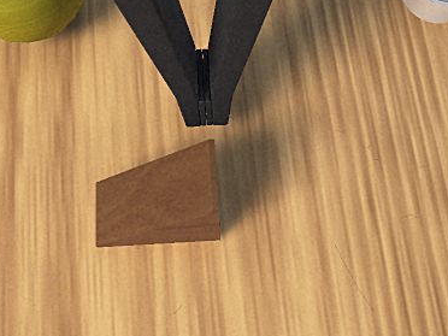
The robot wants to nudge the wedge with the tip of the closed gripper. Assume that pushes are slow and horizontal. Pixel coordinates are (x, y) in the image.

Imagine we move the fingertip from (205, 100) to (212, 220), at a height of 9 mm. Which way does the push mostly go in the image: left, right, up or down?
down

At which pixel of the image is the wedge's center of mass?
(171, 201)

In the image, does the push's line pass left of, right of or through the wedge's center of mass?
Right of it

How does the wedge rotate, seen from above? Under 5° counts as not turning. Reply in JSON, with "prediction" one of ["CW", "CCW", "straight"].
{"prediction": "CW"}
